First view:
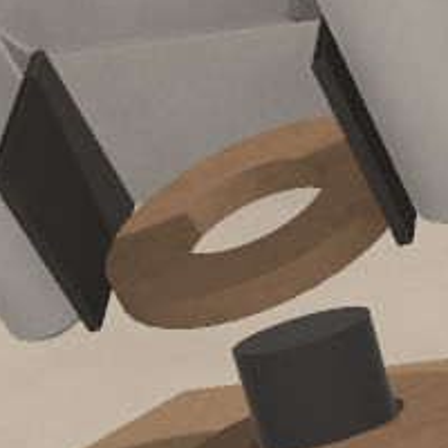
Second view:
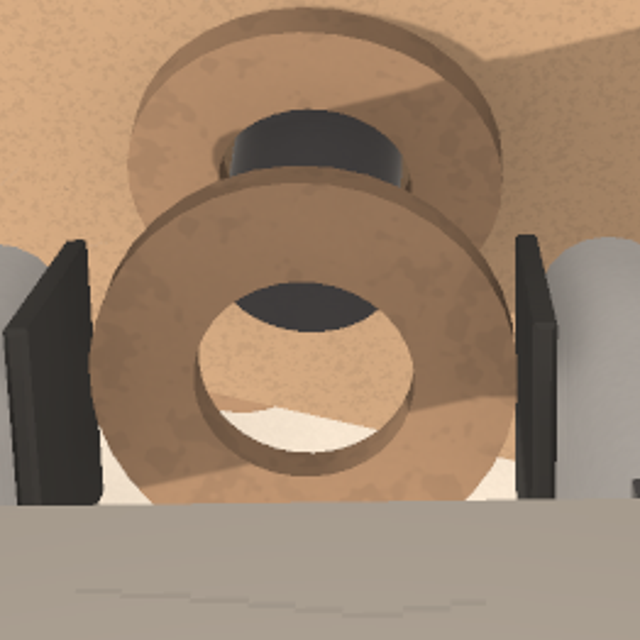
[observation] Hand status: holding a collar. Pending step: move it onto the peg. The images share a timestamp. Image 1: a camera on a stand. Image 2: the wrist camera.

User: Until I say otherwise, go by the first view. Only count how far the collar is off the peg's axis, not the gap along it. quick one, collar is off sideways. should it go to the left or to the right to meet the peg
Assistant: to the right
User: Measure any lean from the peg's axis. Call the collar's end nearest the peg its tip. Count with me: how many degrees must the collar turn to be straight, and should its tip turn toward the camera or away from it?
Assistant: 17.4 degrees, toward the camera.
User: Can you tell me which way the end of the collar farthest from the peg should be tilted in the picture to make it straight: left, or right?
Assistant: Right
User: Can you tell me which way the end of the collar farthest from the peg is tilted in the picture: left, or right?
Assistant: Left
